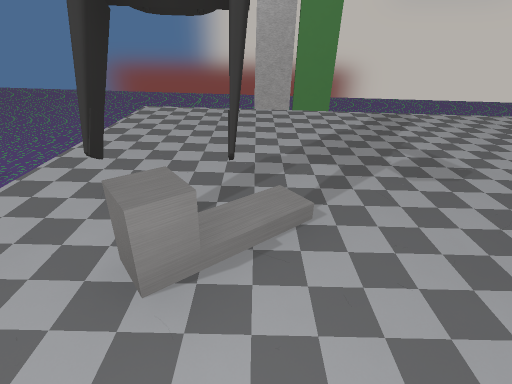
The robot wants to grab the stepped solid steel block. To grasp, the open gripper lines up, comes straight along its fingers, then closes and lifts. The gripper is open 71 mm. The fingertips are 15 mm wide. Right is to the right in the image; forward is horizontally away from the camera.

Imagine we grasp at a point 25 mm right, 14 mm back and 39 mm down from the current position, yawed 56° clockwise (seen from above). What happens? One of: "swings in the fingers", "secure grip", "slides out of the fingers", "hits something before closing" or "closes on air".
secure grip
